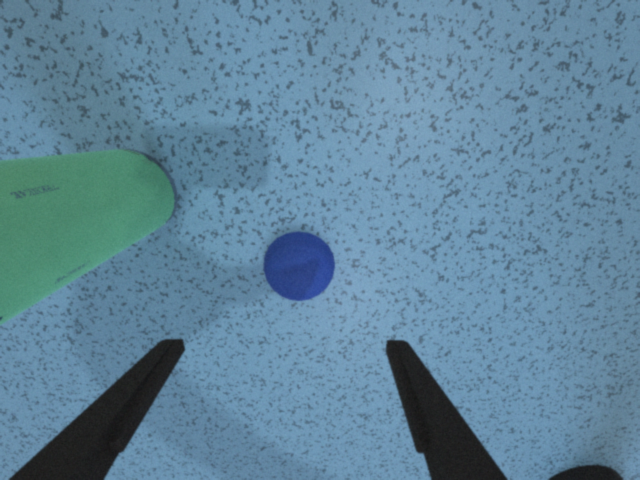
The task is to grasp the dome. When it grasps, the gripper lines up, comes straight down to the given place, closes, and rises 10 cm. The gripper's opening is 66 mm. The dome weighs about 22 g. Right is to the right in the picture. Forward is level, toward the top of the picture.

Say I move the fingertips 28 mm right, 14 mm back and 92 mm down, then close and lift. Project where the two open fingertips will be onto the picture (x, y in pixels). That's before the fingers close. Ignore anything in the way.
(294, 258) and (393, 259)

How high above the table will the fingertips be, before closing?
15 mm

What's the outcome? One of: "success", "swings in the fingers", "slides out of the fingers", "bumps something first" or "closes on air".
bumps something first

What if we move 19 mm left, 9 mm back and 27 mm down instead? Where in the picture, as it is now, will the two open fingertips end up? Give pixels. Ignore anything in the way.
(173, 313) and (325, 314)

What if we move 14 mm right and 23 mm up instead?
(198, 409) and (460, 410)

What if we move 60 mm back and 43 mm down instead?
(240, 370) and (358, 371)

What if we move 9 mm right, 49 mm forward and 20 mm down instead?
(211, 182) and (411, 184)
